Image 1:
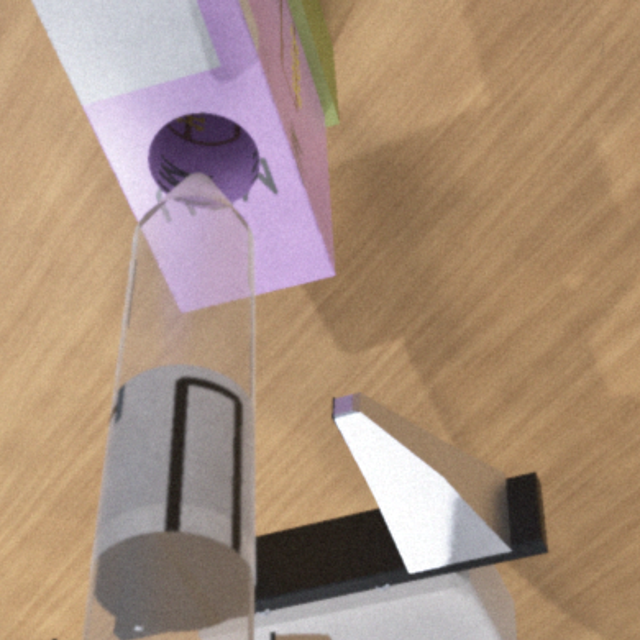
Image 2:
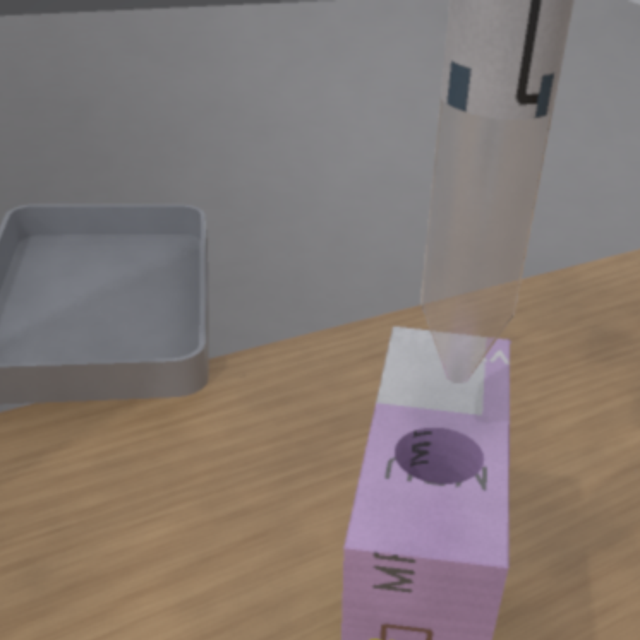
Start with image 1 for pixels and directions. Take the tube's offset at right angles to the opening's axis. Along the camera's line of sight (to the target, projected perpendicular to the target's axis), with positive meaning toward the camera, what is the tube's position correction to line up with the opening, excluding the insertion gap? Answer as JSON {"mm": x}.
{"mm": -6.8}
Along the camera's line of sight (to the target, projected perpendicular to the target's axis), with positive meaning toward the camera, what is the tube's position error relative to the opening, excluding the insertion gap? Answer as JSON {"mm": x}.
{"mm": 6.8}
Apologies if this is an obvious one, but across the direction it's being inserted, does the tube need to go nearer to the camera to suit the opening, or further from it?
further
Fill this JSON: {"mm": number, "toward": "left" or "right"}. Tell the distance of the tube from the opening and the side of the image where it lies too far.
{"mm": 0.8, "toward": "left"}
